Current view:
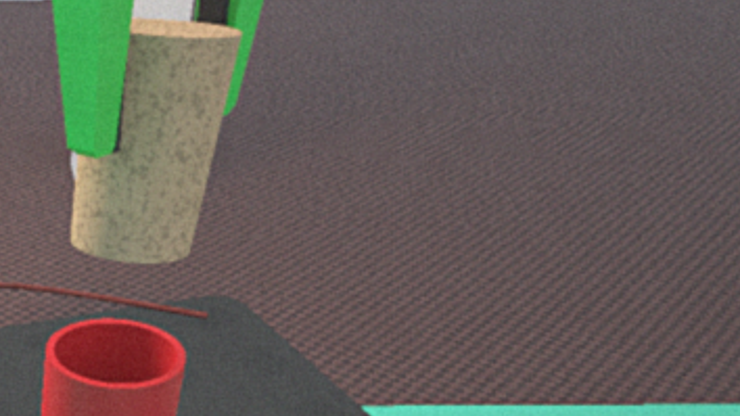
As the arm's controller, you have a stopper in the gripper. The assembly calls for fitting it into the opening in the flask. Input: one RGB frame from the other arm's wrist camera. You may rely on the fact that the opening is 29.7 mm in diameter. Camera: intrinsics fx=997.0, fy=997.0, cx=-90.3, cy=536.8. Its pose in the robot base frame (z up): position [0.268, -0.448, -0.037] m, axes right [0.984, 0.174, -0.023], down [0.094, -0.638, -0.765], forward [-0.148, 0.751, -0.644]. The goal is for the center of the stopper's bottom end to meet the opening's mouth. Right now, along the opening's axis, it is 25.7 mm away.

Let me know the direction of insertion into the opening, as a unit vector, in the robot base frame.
[0.00, 0.00, -1.00]
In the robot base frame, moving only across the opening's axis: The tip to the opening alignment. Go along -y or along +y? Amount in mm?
-y, 3.8 mm
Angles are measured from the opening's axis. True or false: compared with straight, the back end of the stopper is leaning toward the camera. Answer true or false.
false
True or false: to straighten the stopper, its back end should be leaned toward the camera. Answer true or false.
true
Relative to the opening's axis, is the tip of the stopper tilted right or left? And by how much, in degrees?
left, 2°
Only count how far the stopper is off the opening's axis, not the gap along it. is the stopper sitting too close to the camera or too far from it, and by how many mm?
too far from the camera, 3.8 mm
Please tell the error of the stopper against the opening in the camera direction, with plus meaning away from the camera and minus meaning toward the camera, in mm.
+3.8 mm
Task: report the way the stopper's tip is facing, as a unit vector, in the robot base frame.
[-0.04, -0.13, -0.99]
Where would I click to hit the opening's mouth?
(115, 351)
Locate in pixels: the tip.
(129, 244)
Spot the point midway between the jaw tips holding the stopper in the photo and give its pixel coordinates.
(154, 133)
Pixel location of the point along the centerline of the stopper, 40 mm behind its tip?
(161, 51)
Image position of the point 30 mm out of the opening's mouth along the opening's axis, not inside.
(130, 232)
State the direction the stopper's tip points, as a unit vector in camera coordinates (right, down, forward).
[-0.04, 0.83, 0.55]
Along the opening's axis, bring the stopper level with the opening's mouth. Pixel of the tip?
(117, 344)
